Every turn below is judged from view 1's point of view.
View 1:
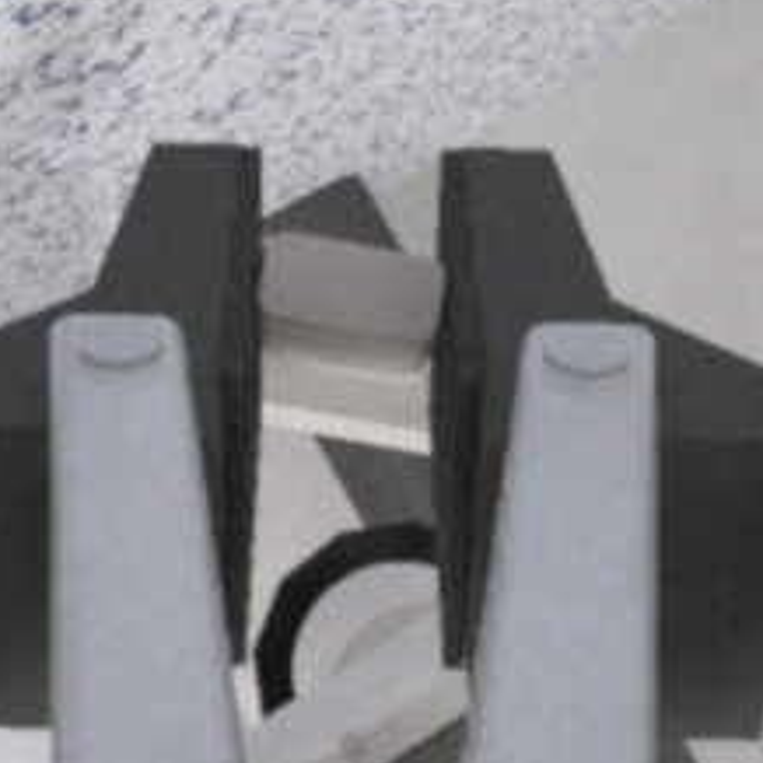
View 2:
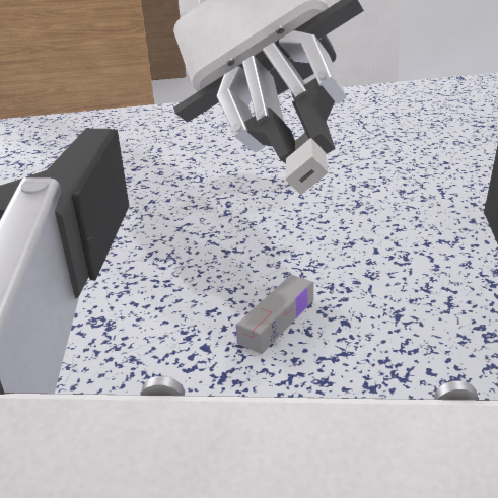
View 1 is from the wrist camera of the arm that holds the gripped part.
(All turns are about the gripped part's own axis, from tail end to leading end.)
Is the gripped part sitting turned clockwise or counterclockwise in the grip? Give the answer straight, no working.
clockwise

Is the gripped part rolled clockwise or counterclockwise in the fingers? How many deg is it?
clockwise, 10°
